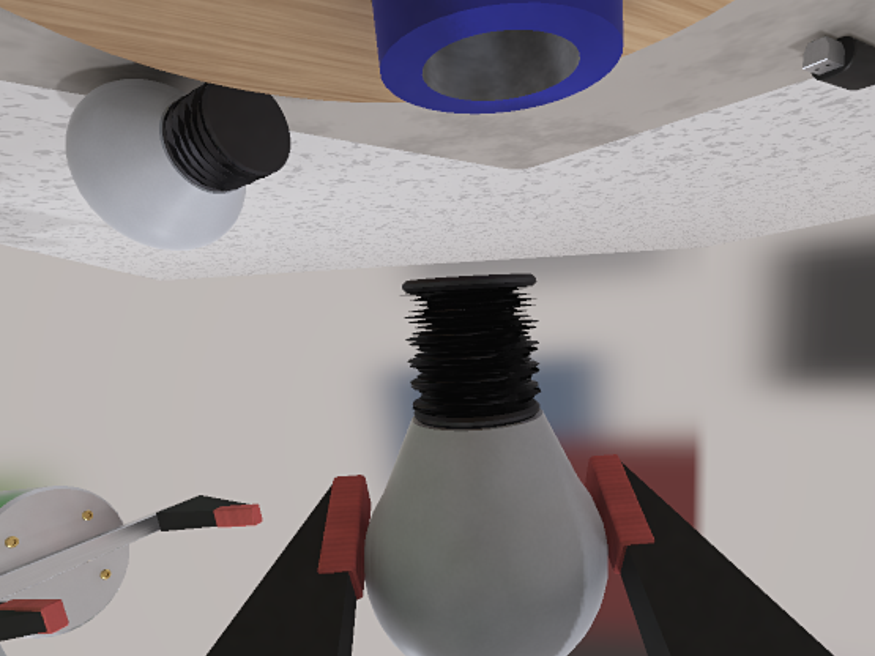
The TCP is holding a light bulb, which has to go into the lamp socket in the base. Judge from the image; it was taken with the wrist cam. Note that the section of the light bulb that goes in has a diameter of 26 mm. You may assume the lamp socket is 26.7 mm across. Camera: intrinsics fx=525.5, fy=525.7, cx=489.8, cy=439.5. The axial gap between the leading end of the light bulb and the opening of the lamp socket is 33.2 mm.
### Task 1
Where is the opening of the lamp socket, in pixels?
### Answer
(500, 70)
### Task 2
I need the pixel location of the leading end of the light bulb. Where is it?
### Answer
(468, 278)
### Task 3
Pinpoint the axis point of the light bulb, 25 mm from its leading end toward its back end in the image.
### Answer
(477, 409)
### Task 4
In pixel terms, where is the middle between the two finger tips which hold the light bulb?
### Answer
(479, 480)
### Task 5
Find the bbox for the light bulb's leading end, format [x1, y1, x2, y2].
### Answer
[405, 273, 532, 281]
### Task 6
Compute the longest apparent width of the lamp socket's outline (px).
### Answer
158
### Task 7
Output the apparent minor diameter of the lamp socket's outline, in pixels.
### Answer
69
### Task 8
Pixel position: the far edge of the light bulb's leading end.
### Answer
(471, 279)
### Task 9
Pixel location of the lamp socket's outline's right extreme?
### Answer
(578, 62)
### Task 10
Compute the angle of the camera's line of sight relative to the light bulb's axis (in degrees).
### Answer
88
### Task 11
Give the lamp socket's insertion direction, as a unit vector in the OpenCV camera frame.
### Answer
[-0.08, -0.97, -0.25]
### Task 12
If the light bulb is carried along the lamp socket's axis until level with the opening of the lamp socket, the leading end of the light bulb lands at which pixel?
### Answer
(451, 75)
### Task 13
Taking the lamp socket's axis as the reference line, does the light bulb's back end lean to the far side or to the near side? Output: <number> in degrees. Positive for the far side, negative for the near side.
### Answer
+1
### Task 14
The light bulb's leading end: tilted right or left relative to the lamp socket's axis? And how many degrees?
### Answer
2° right
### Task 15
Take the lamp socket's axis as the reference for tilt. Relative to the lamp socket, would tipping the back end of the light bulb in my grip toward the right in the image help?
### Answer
Yes
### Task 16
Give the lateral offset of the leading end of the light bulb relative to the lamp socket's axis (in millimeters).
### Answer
8.4
